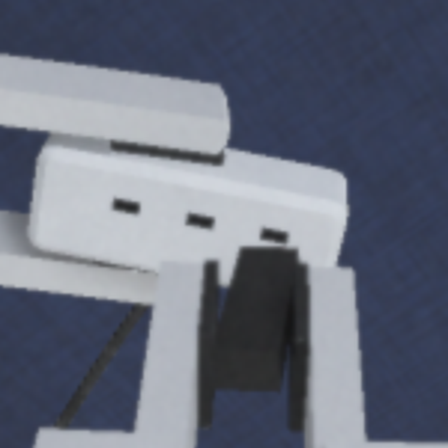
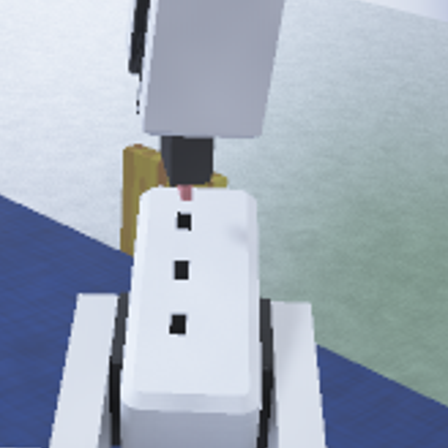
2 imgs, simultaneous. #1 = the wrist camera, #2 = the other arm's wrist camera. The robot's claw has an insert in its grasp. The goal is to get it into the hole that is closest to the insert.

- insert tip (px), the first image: x=273, y=250
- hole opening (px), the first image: x=274, y=236
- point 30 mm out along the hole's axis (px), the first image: x=265, y=318
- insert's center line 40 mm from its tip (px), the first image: x=246, y=370
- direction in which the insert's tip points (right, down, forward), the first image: [0.13, -0.48, 0.87]
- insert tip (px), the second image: x=184, y=193
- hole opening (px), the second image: x=183, y=221
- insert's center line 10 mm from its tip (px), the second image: x=186, y=146
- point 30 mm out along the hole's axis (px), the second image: x=188, y=70
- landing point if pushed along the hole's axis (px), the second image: x=183, y=220
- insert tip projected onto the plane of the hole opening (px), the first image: x=275, y=235
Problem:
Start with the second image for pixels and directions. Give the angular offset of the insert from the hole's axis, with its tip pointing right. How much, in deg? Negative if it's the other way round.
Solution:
0
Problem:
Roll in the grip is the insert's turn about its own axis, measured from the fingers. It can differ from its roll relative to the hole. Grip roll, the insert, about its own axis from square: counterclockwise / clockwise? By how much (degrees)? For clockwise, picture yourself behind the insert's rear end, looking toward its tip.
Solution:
Unclear from this view: somewhere between 1° clockwise and 28° counterclockwise. I'd look again from closer, or from another side.
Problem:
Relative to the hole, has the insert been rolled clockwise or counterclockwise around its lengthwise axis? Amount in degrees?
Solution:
Unclear from this view: somewhere between 7° clockwise and 21° counterclockwise. I'd look again from closer, or from another side.
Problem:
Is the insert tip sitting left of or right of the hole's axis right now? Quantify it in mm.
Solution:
left, 0.1 mm
